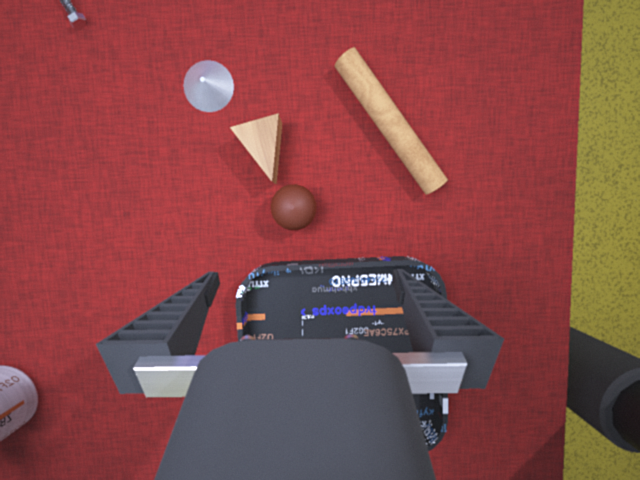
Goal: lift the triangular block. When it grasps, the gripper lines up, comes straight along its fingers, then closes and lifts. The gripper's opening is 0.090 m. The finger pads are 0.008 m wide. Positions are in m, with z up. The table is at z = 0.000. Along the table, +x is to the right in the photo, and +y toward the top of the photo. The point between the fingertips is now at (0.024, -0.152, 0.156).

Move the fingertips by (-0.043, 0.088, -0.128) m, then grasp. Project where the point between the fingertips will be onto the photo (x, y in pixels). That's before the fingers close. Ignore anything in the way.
(261, 149)

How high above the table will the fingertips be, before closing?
0.028 m

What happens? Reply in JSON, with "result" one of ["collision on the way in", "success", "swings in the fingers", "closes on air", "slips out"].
{"result": "success"}
